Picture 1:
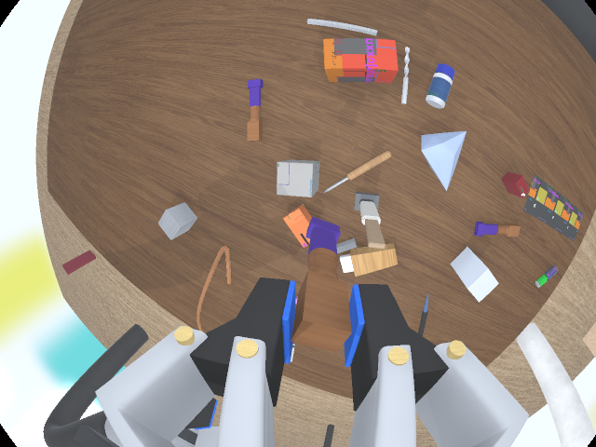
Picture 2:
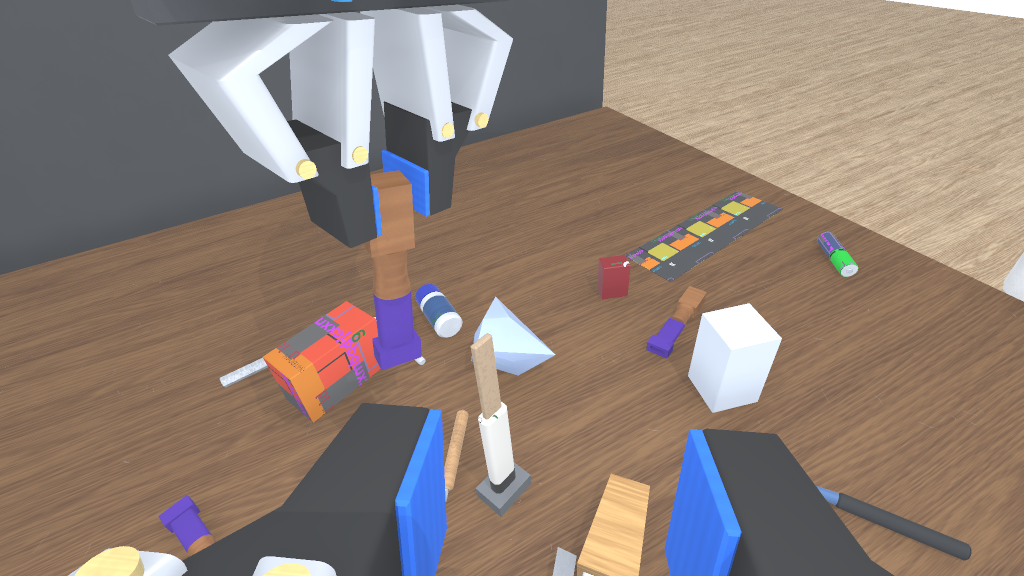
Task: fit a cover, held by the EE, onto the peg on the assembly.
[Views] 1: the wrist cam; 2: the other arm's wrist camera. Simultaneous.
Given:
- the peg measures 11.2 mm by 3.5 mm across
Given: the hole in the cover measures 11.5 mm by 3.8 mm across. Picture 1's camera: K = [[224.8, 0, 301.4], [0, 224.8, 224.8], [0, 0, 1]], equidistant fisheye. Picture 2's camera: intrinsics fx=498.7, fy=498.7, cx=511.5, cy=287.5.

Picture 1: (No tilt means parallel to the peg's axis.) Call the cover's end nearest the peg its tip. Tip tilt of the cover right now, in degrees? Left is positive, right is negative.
+7°
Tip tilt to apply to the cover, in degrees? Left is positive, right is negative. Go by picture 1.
-7°
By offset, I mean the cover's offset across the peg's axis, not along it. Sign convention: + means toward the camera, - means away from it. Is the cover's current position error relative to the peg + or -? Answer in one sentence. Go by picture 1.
The error is +.
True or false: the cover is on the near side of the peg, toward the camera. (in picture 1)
True
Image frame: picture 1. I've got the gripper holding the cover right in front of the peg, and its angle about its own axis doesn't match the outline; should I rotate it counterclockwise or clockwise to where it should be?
Rotate it 18° counterclockwise.
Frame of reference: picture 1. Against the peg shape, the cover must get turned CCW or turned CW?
CCW
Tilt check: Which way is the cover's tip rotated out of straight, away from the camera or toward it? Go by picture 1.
The tip is rotated 5° toward the camera.
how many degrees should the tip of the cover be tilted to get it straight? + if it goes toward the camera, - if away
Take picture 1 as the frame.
-5°
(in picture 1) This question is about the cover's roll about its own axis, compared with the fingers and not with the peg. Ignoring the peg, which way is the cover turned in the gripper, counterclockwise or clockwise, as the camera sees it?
It's turned clockwise in the gripper.
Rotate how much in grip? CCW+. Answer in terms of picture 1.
+18°
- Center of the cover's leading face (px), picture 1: (323, 228)
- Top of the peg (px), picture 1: (377, 246)
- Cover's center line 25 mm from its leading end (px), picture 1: (323, 249)
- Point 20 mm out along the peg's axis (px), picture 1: (380, 261)
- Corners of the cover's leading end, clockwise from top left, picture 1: (312, 216), (339, 226), (333, 239), (306, 230)
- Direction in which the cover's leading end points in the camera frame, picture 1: [0.09, -0.40, 0.91]
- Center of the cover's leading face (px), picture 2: (398, 356)
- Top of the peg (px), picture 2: (481, 339)
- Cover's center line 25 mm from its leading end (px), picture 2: (393, 309)
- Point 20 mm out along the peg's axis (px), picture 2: (475, 306)
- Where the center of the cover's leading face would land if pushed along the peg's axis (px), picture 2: (403, 373)
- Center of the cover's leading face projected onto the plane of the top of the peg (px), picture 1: (325, 222)
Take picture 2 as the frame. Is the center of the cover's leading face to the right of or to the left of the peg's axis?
Left
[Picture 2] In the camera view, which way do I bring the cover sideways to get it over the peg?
To the right
